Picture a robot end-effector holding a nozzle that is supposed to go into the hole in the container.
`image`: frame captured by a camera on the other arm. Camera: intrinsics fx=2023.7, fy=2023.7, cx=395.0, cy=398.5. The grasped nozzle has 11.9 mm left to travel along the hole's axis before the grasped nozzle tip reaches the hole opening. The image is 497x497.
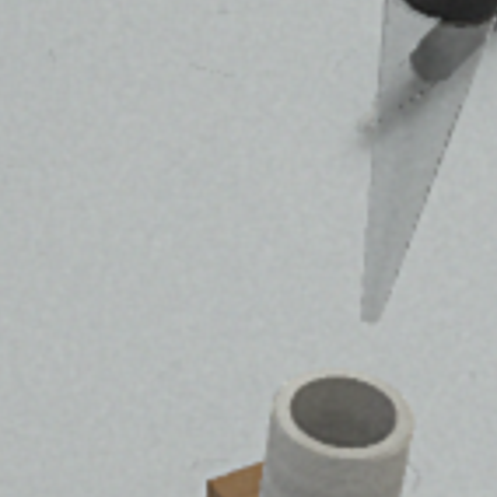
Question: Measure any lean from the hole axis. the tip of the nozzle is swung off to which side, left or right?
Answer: left
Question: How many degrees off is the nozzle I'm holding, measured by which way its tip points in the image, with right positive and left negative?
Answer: -2°
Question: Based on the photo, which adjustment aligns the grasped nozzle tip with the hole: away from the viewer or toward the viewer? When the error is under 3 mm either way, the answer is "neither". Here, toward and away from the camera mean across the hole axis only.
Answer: neither
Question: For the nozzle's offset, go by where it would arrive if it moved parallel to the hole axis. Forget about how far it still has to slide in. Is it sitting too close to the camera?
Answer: No
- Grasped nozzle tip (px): [370, 317]
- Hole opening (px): [343, 411]
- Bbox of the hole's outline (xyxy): [289, 376, 397, 448]
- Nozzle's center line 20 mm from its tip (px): [406, 158]
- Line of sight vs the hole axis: 49 degrees
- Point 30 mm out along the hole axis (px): [382, 173]
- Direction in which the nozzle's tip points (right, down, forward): [-0.18, 0.72, 0.67]
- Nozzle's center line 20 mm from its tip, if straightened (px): [397, 151]
